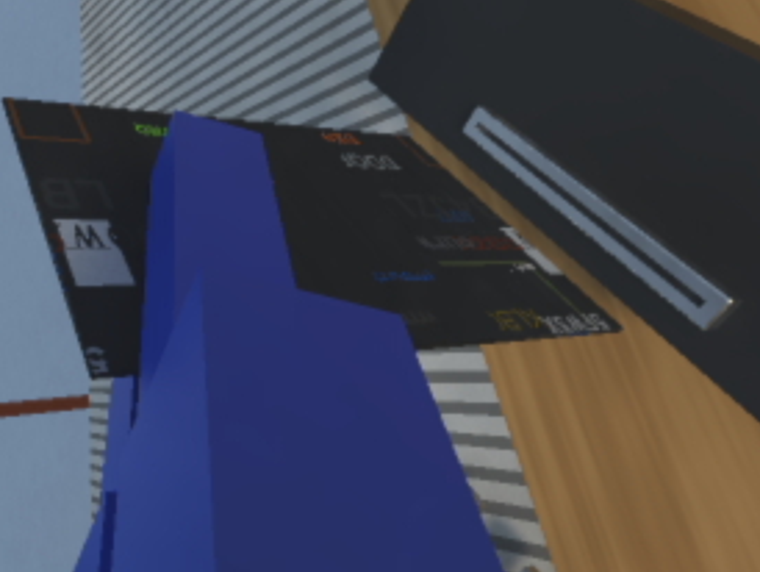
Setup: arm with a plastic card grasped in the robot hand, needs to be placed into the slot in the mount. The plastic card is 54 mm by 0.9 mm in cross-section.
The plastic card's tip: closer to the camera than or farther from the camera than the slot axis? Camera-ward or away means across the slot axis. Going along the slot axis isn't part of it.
farther
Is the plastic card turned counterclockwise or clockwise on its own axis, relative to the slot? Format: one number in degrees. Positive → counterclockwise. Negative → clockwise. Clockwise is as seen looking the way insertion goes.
1
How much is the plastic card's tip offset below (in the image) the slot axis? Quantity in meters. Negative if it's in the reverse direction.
0.0041
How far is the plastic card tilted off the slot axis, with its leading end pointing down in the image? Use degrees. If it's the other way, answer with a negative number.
-1
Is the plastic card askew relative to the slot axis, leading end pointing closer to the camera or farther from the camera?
closer
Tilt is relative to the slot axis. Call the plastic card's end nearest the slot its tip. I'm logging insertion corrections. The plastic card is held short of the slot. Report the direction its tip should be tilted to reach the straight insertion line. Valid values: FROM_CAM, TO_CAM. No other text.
FROM_CAM
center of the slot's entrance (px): [572, 201]
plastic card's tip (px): [498, 218]
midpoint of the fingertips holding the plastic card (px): [189, 189]
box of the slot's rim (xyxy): [476, 123, 702, 305]
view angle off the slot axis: 31 degrees
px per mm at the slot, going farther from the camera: 5.0
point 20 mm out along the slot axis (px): [507, 196]
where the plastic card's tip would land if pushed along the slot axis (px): [566, 221]
